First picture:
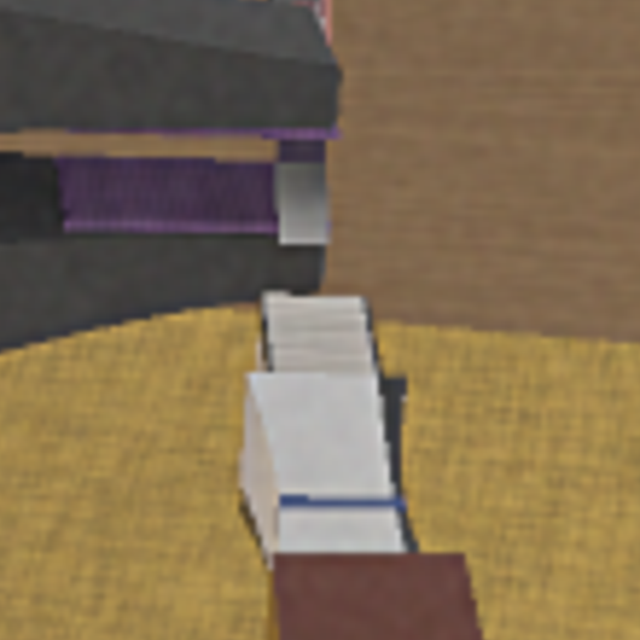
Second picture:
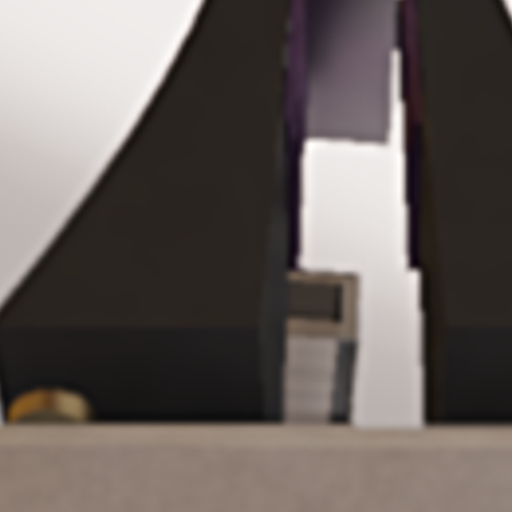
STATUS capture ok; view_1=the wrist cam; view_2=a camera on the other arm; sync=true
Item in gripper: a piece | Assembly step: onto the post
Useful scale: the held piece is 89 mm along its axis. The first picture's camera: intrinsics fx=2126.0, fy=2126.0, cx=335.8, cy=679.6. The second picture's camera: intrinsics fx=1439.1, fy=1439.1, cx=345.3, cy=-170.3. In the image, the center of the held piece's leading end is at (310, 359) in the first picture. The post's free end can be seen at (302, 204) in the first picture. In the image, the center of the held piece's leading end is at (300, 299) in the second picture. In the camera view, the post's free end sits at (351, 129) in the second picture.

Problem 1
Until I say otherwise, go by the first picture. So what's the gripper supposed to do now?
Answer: Swing the piece's tail end 4° left and 4° closer to the camera, pivoting on its leading end. Twist it 5° counterclockwise, as seen from its tail end. Shift the piece 0.5 mm left and 5.1 mm closer to the camera. Then guide it straight on.
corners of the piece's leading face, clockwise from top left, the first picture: (260, 292), (370, 295), (358, 423), (252, 420)
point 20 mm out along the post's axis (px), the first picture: (303, 293)
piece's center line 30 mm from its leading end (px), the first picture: (338, 557)
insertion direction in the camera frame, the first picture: [-0.02, -0.58, 0.82]
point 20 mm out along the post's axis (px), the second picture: (348, 287)
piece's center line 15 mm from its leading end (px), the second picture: (292, 397)
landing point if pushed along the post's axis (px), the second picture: (300, 123)
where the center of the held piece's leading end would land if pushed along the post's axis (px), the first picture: (308, 253)
